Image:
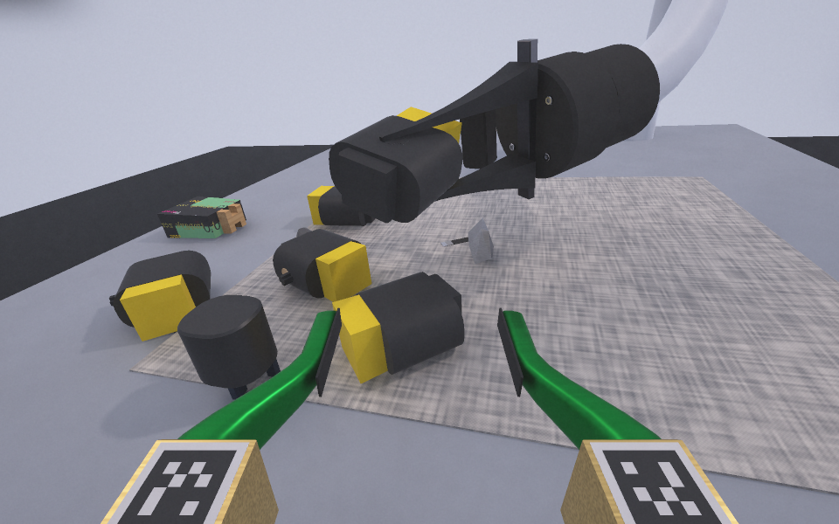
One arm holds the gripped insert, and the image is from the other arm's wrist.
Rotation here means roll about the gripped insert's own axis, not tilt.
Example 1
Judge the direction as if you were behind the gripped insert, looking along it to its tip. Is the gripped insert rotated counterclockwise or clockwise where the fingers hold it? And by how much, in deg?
15° counterclockwise
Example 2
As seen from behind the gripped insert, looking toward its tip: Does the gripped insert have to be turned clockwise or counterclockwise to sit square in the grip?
clockwise
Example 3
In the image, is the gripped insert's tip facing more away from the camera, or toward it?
toward
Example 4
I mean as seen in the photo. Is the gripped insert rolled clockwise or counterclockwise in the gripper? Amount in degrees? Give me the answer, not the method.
15° clockwise
